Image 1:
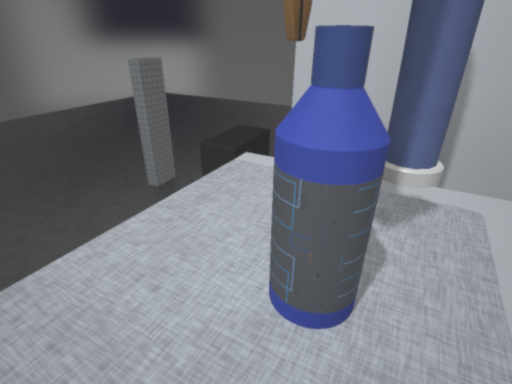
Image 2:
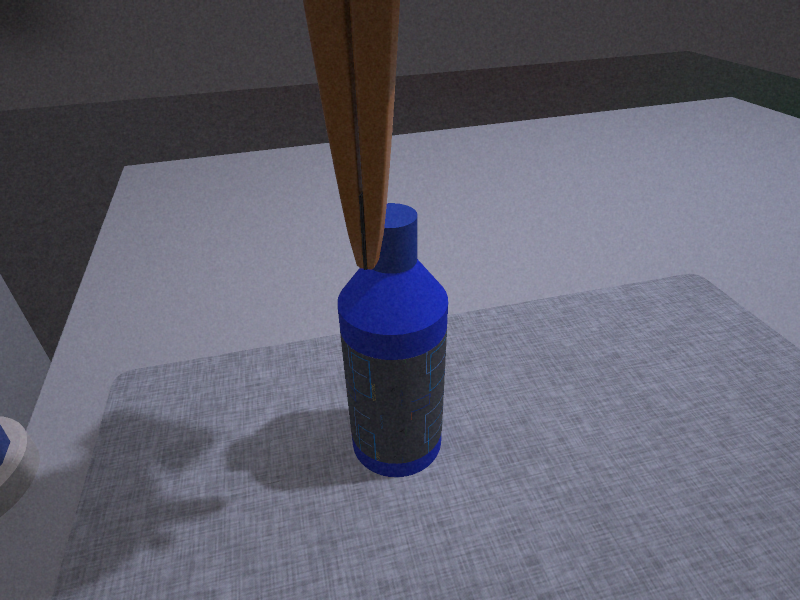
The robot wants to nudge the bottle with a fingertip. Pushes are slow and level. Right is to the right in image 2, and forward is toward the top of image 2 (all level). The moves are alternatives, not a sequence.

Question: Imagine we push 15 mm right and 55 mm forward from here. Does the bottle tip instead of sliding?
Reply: Yes

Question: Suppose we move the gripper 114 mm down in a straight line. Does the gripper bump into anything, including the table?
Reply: Yes

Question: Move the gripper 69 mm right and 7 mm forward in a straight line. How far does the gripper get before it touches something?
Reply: All the way
